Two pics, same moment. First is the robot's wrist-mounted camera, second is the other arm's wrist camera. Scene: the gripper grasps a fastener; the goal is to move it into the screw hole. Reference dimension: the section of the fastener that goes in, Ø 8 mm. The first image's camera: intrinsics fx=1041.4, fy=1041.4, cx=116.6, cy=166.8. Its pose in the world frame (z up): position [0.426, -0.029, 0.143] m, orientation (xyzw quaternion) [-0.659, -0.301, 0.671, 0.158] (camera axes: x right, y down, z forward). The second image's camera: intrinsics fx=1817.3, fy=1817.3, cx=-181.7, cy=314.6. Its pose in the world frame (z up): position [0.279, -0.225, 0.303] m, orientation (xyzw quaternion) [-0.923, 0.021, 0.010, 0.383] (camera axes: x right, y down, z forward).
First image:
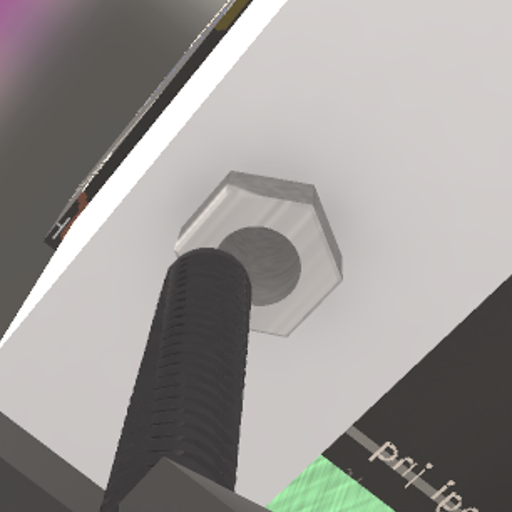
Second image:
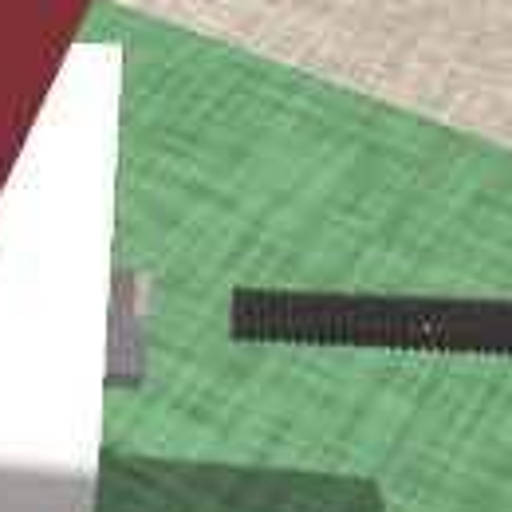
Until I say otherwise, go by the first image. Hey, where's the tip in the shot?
x=208, y=286

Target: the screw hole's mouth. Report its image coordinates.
x=256, y=266

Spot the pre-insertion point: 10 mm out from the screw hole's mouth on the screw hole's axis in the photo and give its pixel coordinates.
x=249, y=311

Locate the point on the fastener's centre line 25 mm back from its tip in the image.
x=181, y=433

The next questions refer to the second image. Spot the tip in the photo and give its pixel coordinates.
x=233, y=313

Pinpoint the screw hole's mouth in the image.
x=146, y=331

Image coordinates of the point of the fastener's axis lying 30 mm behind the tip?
x=458, y=325

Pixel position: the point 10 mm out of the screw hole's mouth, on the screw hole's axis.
x=219, y=337

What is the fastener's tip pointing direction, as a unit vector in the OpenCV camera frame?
[-0.99, -0.05, 0.09]

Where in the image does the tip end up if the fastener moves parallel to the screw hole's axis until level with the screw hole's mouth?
x=149, y=307

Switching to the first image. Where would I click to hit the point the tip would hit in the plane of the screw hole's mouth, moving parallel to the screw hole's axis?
x=220, y=237

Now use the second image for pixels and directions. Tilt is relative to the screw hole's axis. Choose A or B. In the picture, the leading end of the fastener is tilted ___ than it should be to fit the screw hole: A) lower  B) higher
A

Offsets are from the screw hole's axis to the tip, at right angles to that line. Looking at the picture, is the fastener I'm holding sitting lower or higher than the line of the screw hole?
higher

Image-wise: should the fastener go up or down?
Down

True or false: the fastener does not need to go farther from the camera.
False

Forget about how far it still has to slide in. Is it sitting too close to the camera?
Yes

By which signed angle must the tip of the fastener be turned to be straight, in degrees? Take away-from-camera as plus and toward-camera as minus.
+2.4°

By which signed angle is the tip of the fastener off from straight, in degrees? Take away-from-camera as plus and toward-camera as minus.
-2.4°
